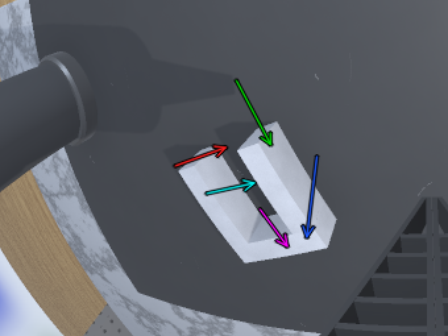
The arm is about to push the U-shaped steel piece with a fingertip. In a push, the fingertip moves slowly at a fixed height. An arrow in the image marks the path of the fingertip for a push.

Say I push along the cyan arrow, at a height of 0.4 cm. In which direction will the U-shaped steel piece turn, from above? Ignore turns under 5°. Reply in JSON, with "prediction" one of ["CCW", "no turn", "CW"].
{"prediction": "CW"}

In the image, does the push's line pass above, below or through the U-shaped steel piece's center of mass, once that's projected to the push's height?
Above it

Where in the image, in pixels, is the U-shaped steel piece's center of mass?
(262, 205)
